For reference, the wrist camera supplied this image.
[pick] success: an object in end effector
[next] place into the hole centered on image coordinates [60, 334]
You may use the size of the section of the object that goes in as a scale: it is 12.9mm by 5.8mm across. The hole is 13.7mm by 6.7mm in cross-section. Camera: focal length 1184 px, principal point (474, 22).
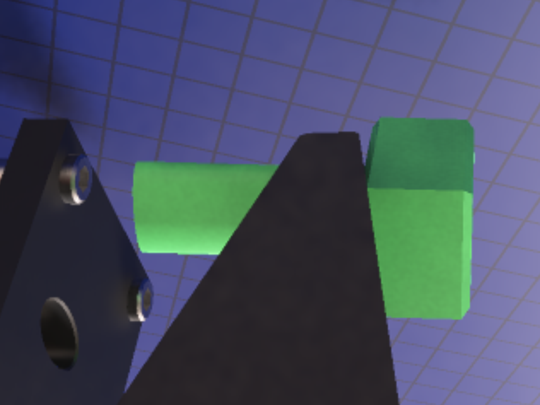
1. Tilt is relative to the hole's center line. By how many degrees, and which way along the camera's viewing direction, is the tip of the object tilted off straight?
4° toward the camera
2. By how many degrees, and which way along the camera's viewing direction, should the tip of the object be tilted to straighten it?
4° away from the camera
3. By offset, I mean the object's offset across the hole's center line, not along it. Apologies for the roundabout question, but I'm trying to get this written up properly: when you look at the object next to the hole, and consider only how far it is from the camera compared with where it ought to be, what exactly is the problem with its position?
It's too close to the camera
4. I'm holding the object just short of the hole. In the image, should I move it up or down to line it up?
down
